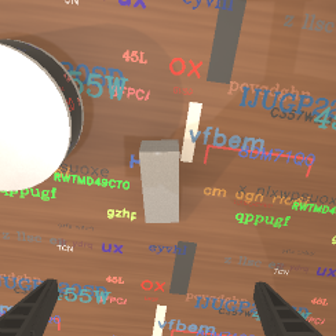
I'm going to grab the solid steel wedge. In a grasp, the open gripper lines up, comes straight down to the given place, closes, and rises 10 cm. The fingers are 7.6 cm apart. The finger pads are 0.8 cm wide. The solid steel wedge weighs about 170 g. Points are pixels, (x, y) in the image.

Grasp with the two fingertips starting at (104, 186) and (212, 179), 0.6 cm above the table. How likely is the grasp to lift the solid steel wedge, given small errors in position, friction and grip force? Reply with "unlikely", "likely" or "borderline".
likely
